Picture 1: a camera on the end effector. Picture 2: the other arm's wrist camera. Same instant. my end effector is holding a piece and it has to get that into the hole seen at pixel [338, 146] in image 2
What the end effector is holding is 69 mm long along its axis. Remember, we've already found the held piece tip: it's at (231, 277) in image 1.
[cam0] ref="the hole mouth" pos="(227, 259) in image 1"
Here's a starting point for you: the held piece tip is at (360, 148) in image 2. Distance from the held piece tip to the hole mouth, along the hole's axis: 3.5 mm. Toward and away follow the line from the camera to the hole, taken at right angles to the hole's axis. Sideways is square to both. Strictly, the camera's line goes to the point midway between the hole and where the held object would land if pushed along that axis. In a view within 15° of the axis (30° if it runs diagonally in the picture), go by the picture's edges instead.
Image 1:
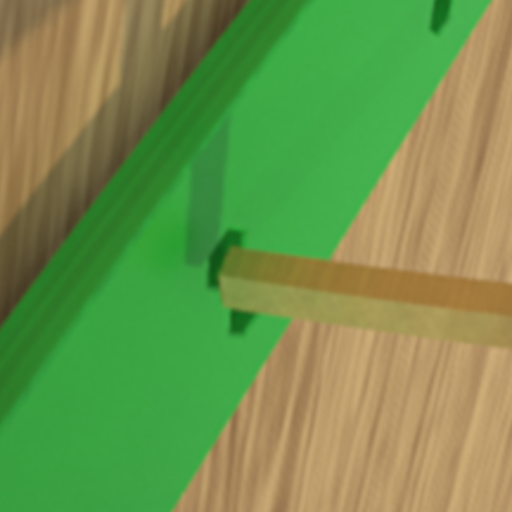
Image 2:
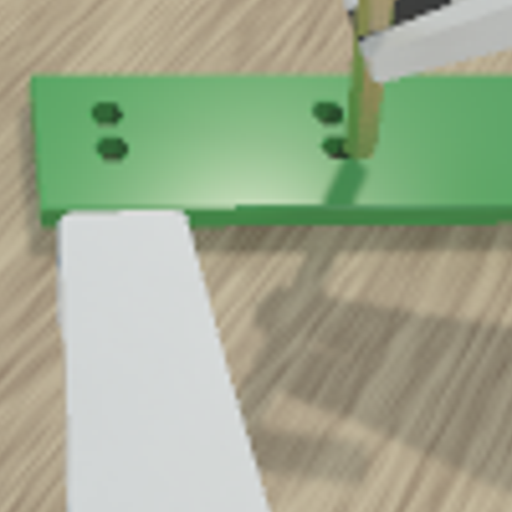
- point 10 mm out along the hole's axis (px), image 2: (349, 114)
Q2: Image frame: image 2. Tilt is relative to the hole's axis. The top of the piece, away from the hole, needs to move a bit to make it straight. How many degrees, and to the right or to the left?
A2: 7° to the right
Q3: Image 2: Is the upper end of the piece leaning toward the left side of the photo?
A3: Yes
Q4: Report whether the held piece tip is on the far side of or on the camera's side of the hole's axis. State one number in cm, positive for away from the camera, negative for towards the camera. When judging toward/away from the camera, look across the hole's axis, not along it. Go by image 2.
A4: -0.19
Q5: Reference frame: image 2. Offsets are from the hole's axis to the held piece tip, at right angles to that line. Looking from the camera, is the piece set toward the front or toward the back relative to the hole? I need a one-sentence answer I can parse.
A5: It is set toward the front.
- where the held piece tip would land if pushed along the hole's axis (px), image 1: (203, 264)
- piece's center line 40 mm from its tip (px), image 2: (373, 28)
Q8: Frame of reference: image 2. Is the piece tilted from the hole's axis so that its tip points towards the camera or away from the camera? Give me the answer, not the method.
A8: away
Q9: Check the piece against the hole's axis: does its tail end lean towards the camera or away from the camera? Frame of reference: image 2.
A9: towards
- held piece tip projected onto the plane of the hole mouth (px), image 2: (356, 159)
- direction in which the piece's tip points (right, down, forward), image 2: [0.15, 0.58, 0.80]
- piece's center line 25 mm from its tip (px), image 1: (472, 311)
